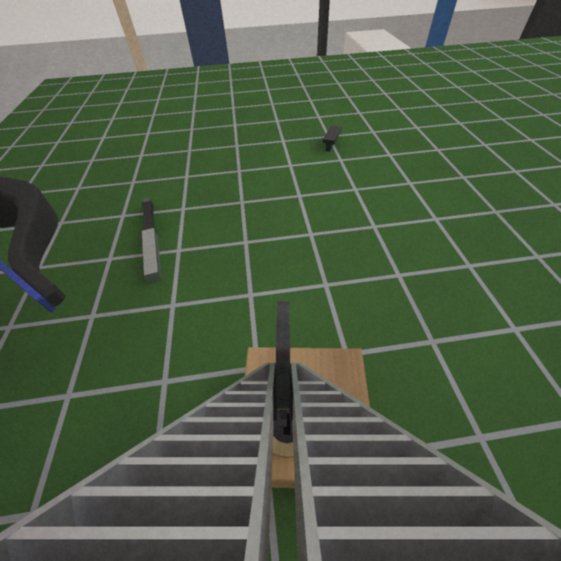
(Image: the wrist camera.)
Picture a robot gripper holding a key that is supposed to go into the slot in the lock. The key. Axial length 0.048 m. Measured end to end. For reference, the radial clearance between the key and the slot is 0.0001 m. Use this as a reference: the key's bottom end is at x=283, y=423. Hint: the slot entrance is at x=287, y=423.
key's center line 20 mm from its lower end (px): x=283, y=386
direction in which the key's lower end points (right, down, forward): [0.00, 0.86, 0.50]
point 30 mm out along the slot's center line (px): x=284, y=398
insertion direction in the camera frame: [0.03, 0.63, 0.77]

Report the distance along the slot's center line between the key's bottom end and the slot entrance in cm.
Can't tell exactly from nearly end-on: about 0.20 to 1.60 cm. A side view would settle it.
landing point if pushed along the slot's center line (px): x=283, y=430

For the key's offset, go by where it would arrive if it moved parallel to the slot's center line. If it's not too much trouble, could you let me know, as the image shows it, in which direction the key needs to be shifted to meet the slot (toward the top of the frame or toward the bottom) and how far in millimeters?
Toward the top of the frame, 2.4 mm

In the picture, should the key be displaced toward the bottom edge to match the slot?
No

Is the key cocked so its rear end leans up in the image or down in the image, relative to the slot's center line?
up

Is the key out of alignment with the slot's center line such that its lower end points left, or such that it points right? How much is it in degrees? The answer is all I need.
2 deg left
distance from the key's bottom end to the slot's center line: 0.27 cm
